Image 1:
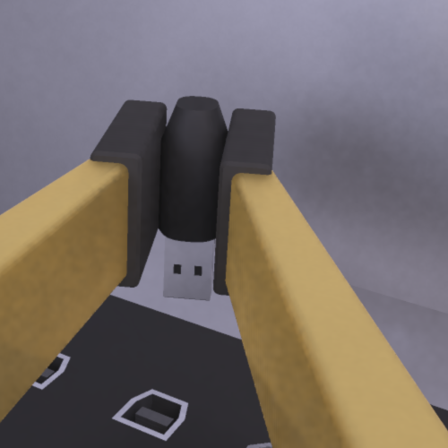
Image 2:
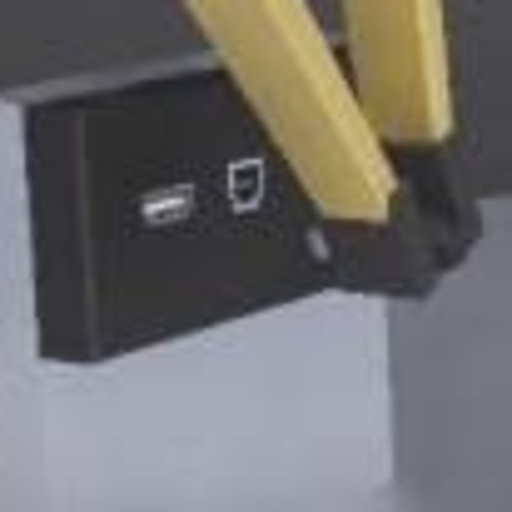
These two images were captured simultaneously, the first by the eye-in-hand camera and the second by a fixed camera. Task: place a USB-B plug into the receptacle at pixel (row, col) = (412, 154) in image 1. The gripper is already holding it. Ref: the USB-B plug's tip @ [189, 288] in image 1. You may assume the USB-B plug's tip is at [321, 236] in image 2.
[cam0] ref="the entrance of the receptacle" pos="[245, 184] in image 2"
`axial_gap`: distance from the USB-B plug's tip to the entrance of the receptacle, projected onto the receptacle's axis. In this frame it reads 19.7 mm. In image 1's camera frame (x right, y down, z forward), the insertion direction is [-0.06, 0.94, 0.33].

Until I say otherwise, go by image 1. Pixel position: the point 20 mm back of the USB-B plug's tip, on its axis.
[193, 183]

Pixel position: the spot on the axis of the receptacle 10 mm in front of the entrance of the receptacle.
[156, 363]

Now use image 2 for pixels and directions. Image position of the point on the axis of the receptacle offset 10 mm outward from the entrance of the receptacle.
[283, 187]

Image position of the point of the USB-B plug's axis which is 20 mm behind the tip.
[400, 243]

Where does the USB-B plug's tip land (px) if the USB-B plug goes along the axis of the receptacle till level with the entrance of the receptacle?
[247, 229]

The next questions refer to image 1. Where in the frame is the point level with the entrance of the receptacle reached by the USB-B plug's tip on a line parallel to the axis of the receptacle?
[184, 383]

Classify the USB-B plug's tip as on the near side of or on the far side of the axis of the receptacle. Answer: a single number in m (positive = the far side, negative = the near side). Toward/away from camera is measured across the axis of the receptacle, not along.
0.008

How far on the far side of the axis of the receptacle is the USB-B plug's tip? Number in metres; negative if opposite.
0.008

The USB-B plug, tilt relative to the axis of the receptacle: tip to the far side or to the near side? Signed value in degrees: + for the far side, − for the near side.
0

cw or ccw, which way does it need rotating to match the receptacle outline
cw

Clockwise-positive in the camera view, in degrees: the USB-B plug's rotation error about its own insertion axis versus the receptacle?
-23°

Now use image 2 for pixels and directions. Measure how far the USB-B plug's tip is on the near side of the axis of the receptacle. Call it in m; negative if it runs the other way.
-0.002

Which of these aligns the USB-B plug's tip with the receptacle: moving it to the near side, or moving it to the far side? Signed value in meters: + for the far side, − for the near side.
-0.002
